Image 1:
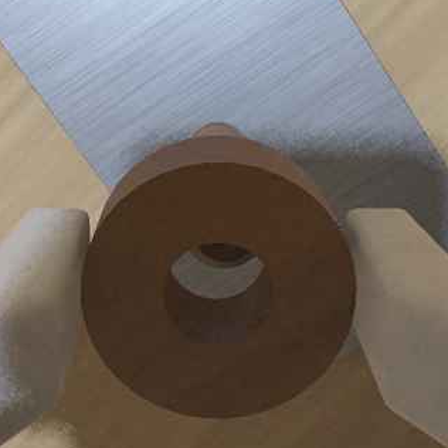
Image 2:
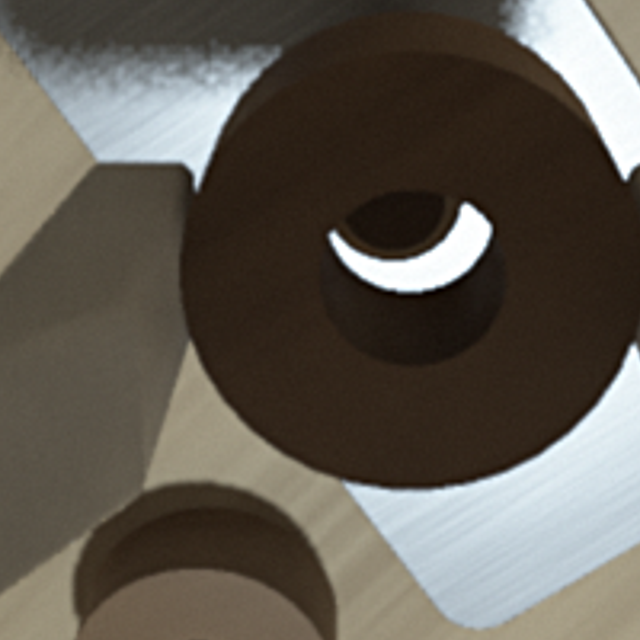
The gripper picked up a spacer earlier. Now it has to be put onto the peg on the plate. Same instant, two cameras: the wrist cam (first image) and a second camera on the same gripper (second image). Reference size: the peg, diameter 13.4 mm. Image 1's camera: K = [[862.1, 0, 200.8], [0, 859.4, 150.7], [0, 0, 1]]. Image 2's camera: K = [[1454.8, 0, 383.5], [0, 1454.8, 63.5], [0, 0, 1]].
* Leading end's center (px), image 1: (216, 253)
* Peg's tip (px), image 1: (224, 232)
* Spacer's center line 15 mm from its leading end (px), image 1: (218, 292)
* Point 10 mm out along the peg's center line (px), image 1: (226, 255)
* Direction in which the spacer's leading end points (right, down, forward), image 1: [0.00, -0.24, 0.97]
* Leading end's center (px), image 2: (409, 212)
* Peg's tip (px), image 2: (393, 202)
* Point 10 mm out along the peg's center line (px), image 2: (393, 240)
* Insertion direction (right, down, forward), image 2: [0.00, -0.23, 0.97]
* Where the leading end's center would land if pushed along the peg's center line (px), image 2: (408, 190)
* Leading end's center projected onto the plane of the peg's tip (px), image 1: (215, 239)
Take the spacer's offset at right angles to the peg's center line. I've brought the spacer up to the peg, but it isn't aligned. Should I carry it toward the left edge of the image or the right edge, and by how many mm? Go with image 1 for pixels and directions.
The right edge, 1 mm
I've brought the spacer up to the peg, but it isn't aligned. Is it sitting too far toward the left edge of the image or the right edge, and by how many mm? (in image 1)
The left edge, 1 mm
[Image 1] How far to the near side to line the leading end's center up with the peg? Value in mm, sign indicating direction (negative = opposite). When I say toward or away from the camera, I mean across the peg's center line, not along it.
1
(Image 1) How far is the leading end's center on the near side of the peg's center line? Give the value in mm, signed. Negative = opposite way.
-1
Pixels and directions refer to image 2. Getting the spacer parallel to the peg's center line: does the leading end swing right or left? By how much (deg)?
0.0 degrees
